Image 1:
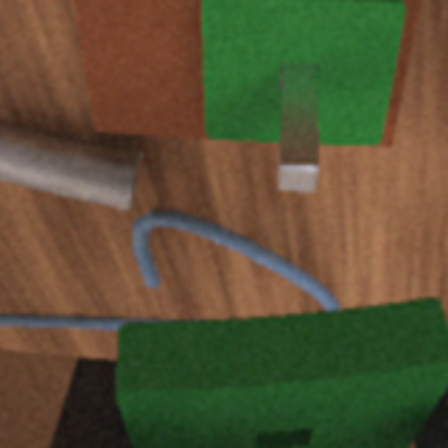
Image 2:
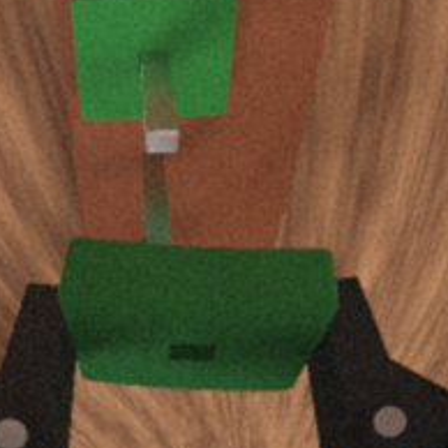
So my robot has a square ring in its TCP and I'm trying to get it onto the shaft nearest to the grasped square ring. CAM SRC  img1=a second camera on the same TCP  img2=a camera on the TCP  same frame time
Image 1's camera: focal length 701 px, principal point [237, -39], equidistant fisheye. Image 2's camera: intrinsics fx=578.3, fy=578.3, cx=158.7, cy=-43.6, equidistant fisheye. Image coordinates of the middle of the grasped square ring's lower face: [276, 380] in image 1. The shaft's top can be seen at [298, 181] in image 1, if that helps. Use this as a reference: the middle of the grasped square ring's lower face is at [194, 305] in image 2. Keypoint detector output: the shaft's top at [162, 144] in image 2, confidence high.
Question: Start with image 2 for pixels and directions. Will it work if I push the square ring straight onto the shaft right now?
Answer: No. Swing the square ring's rear end 9° right, pivoting on its leading end. Move the square ring 2.5 mm left and 0.9 mm to the near side. Then push it straight on.
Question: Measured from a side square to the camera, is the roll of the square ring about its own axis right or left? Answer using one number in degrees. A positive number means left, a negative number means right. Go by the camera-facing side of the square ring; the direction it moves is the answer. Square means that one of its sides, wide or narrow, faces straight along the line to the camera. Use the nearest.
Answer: -2
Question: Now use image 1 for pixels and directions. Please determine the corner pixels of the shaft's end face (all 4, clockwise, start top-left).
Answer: [283, 170], [314, 171], [312, 191], [282, 190]
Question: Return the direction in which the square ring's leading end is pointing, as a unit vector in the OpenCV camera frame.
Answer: [-0.08, -0.52, 0.85]
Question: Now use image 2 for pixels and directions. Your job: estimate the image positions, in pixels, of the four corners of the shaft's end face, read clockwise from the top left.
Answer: [150, 136], [175, 134], [174, 151], [150, 153]
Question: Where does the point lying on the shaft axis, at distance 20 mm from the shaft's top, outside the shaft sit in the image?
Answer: [170, 221]
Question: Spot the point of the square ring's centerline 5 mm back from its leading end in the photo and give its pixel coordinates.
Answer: [193, 331]
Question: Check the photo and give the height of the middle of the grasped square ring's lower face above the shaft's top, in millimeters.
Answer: 37.9 mm
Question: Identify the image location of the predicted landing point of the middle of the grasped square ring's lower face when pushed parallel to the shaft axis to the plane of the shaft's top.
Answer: [174, 145]
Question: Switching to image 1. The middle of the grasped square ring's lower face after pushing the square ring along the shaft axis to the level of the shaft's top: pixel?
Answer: [283, 178]
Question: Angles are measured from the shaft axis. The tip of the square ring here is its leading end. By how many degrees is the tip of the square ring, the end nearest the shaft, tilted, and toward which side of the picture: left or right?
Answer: 9° to the left
